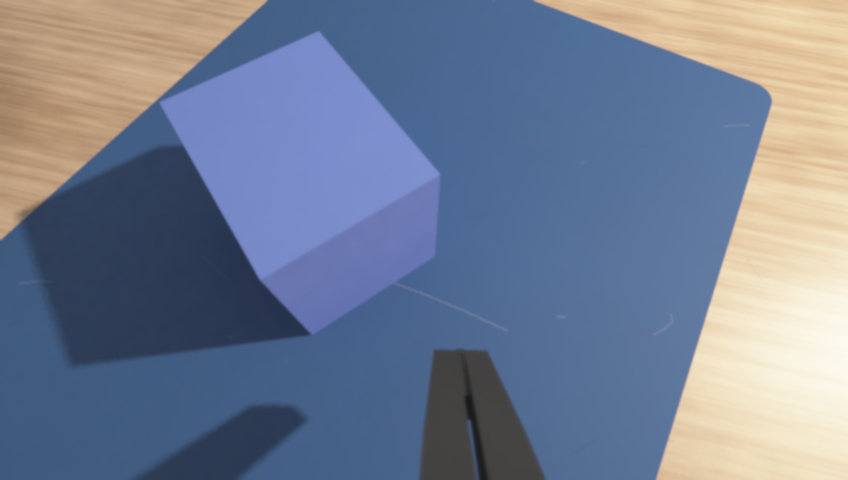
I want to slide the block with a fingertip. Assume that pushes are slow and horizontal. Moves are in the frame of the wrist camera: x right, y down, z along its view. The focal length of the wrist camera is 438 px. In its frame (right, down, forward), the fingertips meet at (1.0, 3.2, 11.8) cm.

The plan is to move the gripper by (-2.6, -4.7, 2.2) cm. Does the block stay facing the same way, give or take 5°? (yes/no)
no

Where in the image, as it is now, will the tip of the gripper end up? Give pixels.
(373, 194)

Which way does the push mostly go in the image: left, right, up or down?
up

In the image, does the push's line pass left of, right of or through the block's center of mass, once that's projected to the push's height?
Right of it
